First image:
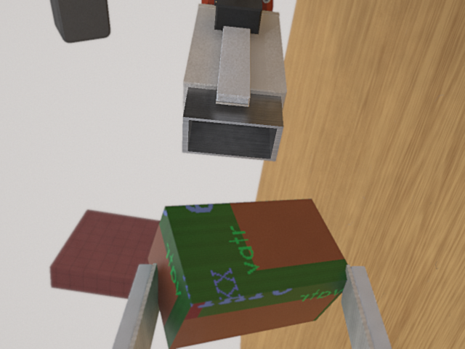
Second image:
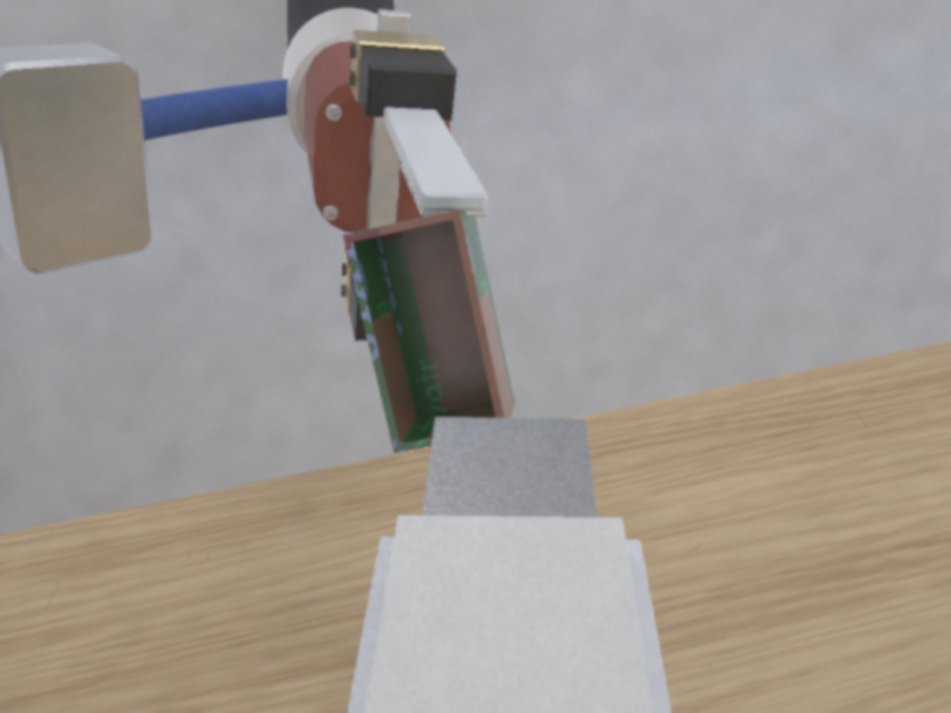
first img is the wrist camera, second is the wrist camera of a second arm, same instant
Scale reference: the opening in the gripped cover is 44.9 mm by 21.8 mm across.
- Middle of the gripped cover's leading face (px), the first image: (230, 227)
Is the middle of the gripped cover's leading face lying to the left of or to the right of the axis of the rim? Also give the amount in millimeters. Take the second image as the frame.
17.9 mm left
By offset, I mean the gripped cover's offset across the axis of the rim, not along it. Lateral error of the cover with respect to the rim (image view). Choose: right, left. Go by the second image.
Left
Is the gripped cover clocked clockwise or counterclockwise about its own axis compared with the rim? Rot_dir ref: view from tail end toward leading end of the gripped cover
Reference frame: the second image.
Clockwise
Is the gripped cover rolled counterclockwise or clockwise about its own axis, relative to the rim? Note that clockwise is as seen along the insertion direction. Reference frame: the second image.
Clockwise
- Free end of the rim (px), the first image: (231, 140)
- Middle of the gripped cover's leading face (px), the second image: (425, 334)
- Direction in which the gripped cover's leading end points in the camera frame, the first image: [-0.31, -0.73, 0.61]
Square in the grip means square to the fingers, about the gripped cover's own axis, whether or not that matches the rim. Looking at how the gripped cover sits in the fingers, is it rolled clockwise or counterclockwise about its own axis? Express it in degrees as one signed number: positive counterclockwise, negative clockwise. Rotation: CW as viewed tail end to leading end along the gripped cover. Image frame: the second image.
-21
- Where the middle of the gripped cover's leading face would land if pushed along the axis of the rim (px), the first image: (235, 107)
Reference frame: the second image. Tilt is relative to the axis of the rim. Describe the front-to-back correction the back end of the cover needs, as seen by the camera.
Leaning toward the camera
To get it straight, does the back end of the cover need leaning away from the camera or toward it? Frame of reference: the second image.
Toward the camera
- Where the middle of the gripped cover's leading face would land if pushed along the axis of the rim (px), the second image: (390, 537)
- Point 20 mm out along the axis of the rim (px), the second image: (509, 457)
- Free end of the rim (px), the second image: (509, 538)
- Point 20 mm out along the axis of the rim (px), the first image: (229, 171)
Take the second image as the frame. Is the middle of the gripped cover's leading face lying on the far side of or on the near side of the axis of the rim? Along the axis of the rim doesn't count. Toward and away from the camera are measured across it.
Far side
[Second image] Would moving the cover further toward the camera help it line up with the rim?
Yes
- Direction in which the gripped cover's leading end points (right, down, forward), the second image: [-0.10, 0.17, -0.98]
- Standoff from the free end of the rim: 63.4 mm
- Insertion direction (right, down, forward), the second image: [-0.04, 0.51, -0.86]
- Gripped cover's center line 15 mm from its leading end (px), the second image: (435, 324)
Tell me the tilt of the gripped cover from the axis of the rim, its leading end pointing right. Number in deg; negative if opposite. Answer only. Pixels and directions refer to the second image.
-5
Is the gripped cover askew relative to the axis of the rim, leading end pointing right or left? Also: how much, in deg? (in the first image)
20° left
